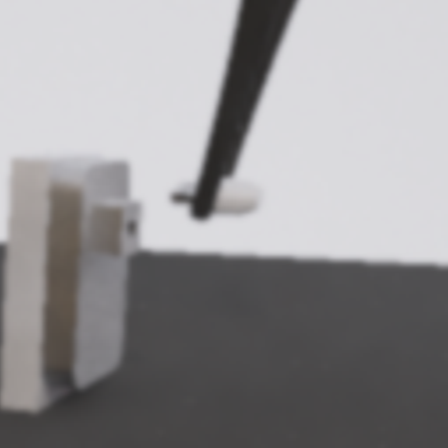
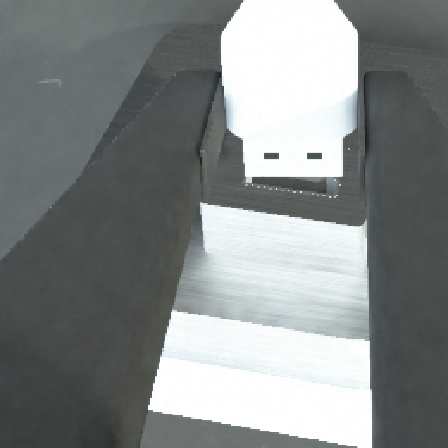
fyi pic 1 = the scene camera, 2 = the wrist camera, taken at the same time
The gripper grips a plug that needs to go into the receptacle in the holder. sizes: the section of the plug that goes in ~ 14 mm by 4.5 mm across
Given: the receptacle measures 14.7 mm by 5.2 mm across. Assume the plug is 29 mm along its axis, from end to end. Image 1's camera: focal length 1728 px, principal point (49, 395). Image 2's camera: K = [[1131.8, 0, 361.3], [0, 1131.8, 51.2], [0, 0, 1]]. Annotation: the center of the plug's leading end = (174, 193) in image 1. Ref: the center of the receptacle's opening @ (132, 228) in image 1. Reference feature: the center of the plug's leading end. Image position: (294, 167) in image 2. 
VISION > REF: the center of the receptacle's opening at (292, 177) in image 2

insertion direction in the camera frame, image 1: [-0.96, -0.10, 0.27]
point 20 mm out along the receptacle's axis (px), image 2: (289, 82)
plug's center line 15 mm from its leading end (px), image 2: (291, 87)
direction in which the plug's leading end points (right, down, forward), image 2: [-0.01, 0.80, 0.60]
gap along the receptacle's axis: 14.8 mm
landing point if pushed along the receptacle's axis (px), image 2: (296, 238)
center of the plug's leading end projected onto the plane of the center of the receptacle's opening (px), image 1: (131, 190)
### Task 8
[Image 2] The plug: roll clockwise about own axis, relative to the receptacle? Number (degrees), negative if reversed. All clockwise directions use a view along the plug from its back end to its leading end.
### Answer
-12
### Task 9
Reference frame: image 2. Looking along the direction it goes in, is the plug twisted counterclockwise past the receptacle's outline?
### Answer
Yes.
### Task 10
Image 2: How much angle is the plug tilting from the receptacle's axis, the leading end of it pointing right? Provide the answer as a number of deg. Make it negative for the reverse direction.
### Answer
0
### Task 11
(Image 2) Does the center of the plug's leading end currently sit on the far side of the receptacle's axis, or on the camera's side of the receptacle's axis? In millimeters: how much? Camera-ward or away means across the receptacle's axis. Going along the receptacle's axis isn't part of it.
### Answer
13.6 mm to the camera's side
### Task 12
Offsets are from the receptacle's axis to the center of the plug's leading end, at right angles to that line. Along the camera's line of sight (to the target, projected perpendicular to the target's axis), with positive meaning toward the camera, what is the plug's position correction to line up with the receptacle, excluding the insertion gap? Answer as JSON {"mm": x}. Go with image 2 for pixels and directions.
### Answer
{"mm": -13.6}
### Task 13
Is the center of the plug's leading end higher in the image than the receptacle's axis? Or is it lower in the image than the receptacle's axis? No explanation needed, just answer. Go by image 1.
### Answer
higher
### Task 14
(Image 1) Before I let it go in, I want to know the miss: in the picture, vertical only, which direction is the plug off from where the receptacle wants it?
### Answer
Up
